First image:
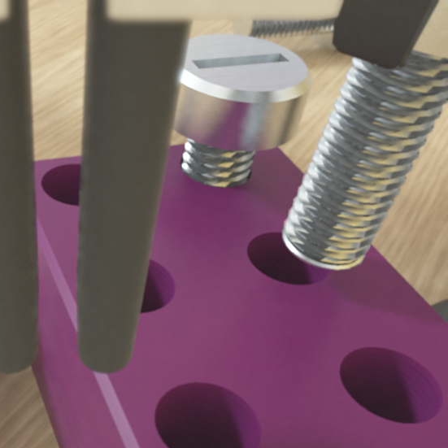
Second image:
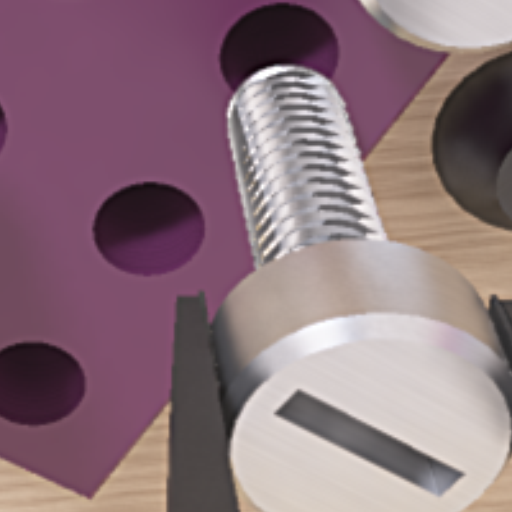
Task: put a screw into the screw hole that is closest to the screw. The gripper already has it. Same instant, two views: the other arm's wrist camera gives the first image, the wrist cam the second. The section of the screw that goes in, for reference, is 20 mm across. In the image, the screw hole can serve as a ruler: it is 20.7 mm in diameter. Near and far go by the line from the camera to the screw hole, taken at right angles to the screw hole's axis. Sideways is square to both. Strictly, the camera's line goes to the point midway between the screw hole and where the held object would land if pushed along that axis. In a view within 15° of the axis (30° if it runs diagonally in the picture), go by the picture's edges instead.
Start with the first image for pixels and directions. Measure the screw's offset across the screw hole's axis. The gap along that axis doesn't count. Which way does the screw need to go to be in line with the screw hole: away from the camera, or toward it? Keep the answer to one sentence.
It needs to go away from the camera.
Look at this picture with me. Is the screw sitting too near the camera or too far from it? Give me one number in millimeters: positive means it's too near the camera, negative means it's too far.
+1.8 mm
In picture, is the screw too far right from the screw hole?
Yes
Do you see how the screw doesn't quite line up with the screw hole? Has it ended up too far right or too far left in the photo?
It's ended up too far right.
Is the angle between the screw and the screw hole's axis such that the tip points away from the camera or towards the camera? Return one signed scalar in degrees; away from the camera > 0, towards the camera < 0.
1
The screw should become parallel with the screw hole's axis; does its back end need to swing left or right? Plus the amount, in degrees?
Left, 3 degrees
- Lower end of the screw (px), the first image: (321, 244)
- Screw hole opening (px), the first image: (288, 257)
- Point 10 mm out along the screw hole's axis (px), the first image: (299, 225)
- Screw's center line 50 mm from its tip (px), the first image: (415, 45)
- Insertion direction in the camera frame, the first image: [-0.05, 0.73, 0.68]
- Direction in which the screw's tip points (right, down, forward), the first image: [-0.09, 0.70, 0.70]
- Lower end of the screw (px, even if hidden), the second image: (284, 111)
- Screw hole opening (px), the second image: (279, 56)
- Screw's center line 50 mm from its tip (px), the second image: (338, 319)
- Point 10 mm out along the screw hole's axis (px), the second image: (288, 85)
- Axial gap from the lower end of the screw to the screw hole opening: 7.8 mm
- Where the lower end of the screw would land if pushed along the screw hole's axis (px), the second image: (277, 88)
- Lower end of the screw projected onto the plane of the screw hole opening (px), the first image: (311, 269)
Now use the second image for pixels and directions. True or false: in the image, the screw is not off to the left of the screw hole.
False
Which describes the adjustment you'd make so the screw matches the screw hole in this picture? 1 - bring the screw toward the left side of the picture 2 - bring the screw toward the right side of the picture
2
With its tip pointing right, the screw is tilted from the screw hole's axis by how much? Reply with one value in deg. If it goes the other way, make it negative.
1
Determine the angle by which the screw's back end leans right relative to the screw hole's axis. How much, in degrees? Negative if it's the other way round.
-1
